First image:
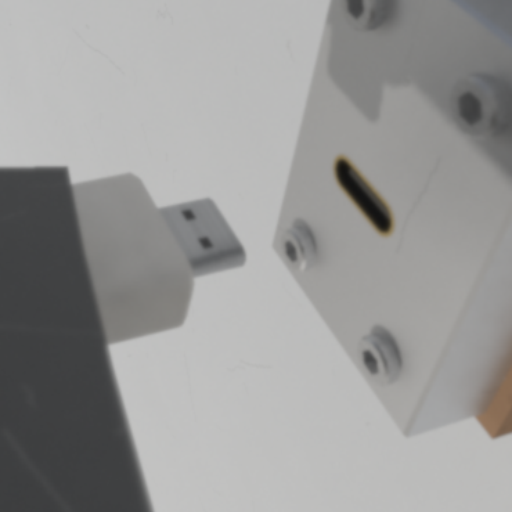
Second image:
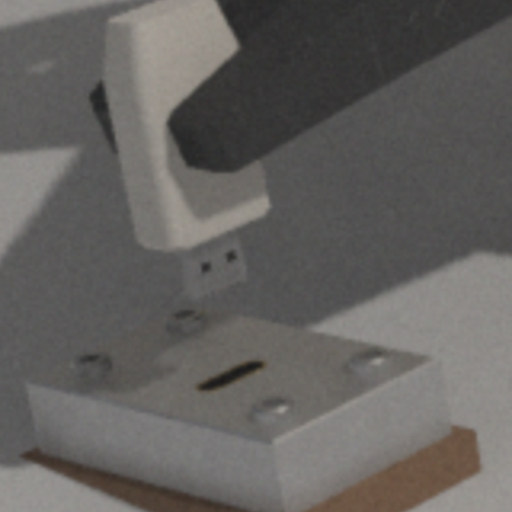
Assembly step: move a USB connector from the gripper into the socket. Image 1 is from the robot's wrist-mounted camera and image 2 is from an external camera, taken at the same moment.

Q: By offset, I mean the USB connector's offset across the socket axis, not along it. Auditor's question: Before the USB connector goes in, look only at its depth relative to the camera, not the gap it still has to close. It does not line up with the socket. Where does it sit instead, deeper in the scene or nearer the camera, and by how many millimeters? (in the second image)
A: Nearer the camera, 4.5 mm

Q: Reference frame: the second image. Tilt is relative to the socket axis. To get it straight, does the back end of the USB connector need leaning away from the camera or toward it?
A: Toward the camera

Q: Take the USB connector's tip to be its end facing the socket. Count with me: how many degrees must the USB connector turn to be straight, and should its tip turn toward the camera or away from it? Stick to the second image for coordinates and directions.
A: 2 degrees, away from the camera.

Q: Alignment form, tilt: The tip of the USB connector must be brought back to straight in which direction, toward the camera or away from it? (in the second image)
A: The tip must be brought back 2° away from the camera.
